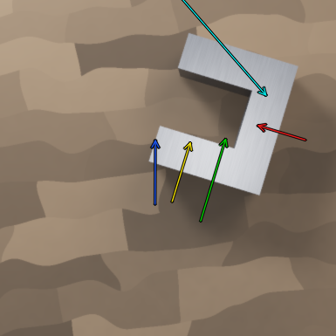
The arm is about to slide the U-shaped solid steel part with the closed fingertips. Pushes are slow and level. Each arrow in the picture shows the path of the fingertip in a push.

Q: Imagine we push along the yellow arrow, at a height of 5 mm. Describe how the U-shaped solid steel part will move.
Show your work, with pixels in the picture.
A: The push goes from [172, 201] to [190, 142].
In the picture, it goes mostly up.
The center of mass is at [230, 118].
The push's line passes left of the center of mass.
Pushing up, left of the center of mass, turns it clockwise.
Answer: It slides, and turns clockwise by about 15° (seen from above).
